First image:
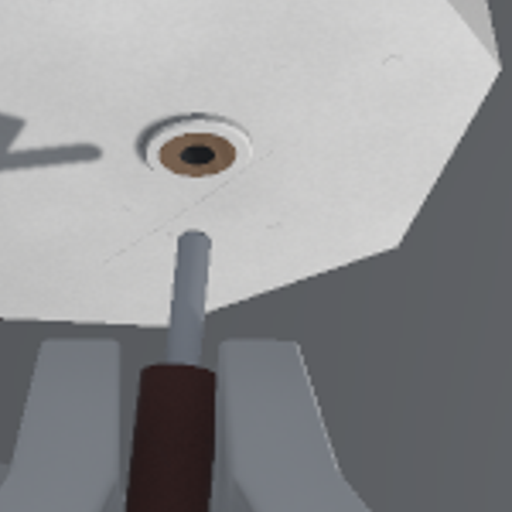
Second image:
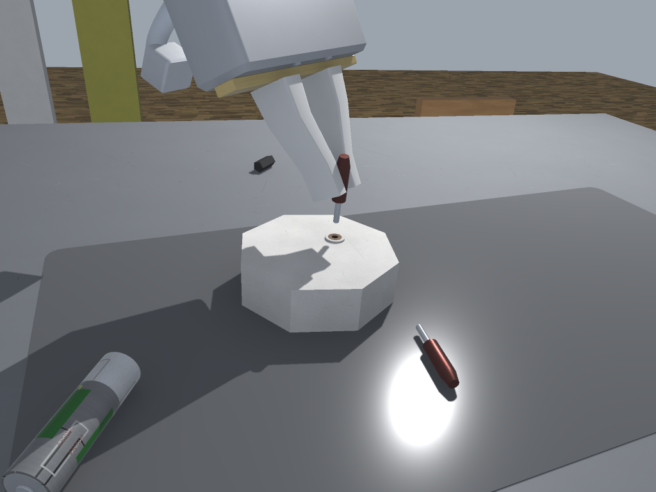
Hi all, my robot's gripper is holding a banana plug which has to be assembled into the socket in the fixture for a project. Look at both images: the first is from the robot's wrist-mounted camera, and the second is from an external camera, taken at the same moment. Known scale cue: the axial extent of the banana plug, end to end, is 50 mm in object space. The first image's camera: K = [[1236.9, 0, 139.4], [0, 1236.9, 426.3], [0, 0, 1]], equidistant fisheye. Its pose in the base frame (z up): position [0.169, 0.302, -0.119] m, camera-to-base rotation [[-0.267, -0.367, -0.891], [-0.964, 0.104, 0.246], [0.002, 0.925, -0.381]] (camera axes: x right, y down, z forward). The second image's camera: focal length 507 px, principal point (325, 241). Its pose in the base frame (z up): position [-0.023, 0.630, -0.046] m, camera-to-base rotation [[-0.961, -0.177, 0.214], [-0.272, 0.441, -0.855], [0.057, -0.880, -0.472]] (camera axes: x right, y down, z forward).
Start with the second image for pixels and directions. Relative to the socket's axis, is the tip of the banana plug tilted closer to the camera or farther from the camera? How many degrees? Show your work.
If it were straight, the banana plug would be seen about 64° from end-on
It's seen about 56° from end-on
Its back end leans 64 - 56 = 8° closer to the camera, so its tip points farther from the camera
Final answer: farther, 8 deg
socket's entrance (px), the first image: (197, 155)
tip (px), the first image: (195, 235)
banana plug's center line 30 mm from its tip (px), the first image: (170, 478)
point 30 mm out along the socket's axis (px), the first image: (204, 374)
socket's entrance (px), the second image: (334, 236)
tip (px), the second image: (335, 222)
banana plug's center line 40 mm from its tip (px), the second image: (342, 169)
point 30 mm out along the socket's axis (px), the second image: (337, 196)
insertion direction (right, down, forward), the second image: [-0.06, 0.88, 0.47]
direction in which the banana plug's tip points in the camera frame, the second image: [-0.09, 0.80, 0.60]
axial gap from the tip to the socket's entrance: 11.5 mm
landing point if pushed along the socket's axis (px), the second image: (334, 237)
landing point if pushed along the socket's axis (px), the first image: (192, 156)
